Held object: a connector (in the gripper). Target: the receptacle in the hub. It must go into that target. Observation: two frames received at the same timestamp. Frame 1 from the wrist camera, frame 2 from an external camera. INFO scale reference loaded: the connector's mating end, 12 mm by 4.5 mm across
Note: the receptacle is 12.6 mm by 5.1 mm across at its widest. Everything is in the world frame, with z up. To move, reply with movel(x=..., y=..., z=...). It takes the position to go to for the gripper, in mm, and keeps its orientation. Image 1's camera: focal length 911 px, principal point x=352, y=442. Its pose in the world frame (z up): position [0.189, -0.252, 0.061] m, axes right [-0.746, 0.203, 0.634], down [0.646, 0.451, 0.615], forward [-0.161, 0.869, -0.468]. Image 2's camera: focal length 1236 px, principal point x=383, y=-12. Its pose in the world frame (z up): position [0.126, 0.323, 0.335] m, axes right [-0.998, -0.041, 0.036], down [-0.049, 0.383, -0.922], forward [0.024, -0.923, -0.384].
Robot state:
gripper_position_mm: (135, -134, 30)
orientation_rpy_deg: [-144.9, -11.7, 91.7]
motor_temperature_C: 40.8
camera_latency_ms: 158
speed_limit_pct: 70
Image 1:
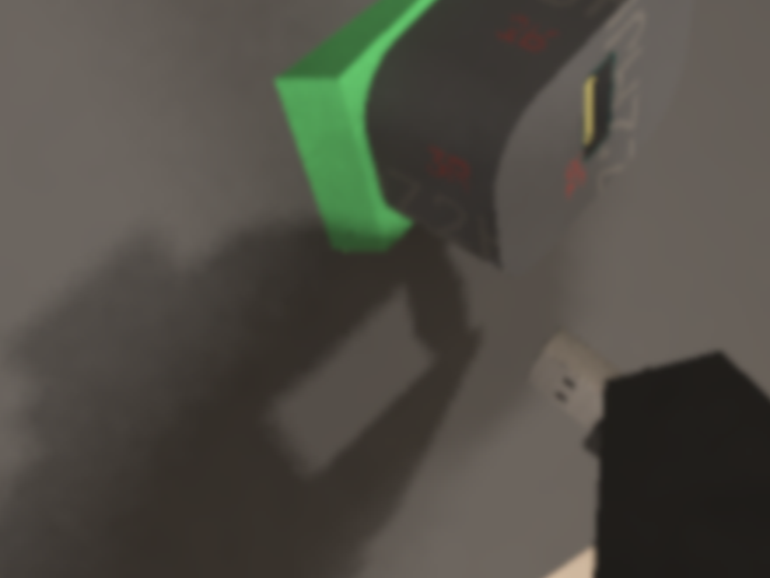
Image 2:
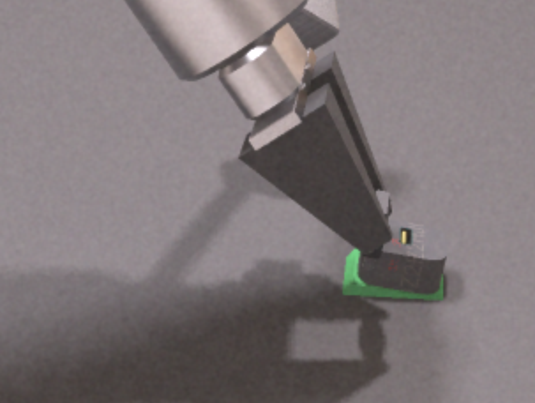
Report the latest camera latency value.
158 ms
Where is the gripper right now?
(135, -134, 30)
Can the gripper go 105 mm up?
movel(x=135, y=-134, z=135)
